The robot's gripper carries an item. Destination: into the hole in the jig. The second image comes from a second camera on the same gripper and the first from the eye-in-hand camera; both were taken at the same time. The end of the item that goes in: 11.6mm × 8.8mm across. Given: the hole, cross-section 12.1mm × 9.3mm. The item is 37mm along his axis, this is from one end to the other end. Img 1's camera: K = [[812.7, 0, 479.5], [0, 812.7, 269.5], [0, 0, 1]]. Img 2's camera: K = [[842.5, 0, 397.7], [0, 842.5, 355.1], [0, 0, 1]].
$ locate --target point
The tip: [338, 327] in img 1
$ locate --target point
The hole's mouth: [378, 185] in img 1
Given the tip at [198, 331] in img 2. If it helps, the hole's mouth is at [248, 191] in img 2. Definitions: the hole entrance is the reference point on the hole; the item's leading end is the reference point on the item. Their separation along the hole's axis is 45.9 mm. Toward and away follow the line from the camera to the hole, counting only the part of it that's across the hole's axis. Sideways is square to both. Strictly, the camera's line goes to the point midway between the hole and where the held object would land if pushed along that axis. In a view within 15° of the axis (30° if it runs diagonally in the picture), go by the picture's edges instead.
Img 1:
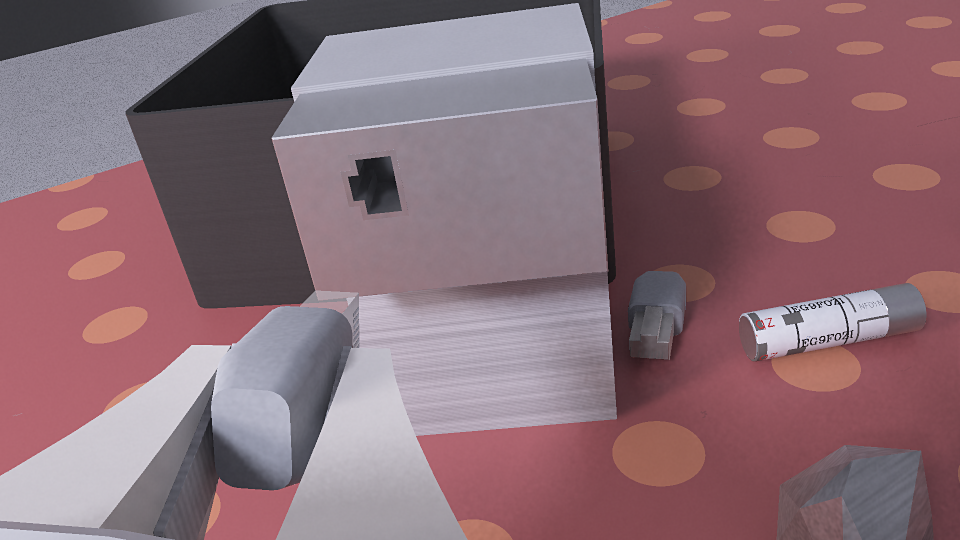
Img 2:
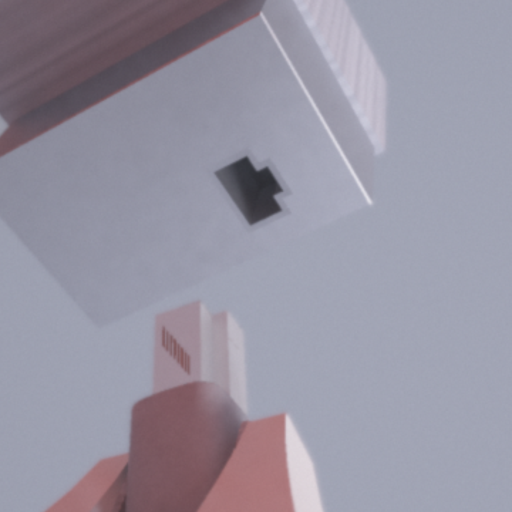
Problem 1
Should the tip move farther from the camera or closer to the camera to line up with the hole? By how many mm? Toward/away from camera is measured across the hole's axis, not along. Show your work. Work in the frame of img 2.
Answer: Img 2: tip at [198, 331], hole at [248, 191]
Img 1: tip at [338, 327], hole at [378, 185]
Let g be the gap along the axis, d the offset away from img 2's camera, and s the offset to the right in img 2
s ≈ -1.1 mm
In img 2 it looks 20.2 mm out along the axis: 0.47 g + 0.88 d + 0.01 s = 20.2
In img 1 it looks 22.4 mm out along the axis: 0.45 g - 0.83 d - 0.32 s = 22.4
Solving: g = 46.0 mm, d = -1.6 mm
So: farther, 1.6 mm
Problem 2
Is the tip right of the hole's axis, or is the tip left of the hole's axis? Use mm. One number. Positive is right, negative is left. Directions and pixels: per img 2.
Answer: -1.1
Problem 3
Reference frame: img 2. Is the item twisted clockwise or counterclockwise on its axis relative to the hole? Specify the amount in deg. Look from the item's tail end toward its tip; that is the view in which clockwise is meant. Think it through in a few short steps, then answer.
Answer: Across its tip, its midline runs from [169, 341] to [227, 321]
Matched to the hole, that would run from [172, 343] to [225, 319]
So it's rolled about 8° clockwise
So: clockwise, 8°
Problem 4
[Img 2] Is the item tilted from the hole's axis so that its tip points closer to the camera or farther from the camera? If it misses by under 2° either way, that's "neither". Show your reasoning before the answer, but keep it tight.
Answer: If it were straight, the item would be seen about 38° from end-on
It's seen about 49° from end-on
Its tail end leans 49 - 38 = 11° farther from the camera, so its tip points closer to the camera
So: closer
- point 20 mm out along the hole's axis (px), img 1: [363, 234]
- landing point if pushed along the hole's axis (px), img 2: [245, 182]
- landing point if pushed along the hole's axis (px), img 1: [378, 194]
